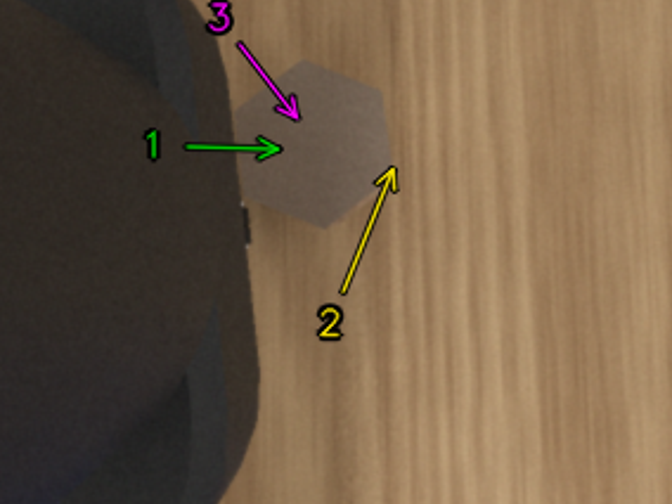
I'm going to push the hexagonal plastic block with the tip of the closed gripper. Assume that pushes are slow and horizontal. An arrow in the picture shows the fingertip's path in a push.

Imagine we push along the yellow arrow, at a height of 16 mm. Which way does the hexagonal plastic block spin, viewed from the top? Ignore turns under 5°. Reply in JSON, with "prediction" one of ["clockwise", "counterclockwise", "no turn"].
{"prediction": "counterclockwise"}
